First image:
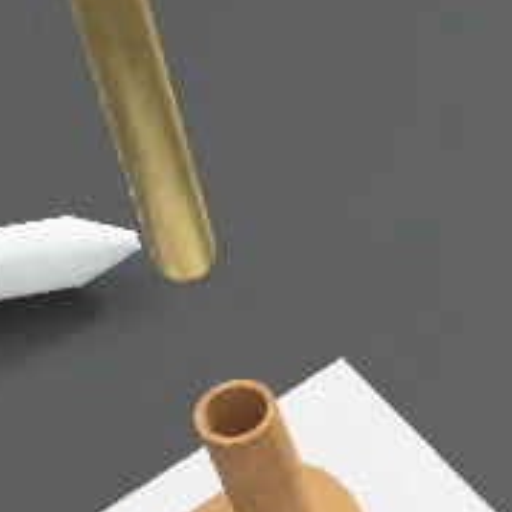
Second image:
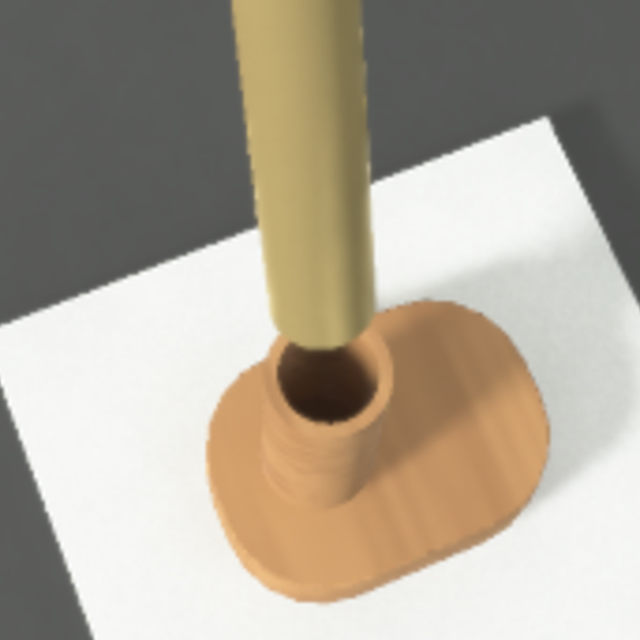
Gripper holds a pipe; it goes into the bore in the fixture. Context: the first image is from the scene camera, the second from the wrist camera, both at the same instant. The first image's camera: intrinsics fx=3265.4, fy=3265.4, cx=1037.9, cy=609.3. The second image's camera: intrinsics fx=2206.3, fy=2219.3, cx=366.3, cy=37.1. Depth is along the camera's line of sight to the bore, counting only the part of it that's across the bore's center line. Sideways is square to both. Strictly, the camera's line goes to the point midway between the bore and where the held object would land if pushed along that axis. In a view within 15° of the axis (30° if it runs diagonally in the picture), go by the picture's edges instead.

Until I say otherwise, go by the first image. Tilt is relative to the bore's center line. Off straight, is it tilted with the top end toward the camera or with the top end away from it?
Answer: Top toward
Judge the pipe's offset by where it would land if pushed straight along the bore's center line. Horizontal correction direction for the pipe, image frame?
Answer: left
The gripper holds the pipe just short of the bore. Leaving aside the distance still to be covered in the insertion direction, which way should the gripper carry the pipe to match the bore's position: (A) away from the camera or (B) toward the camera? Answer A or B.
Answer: B
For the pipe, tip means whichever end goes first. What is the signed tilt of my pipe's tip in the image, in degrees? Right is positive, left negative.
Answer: -3°
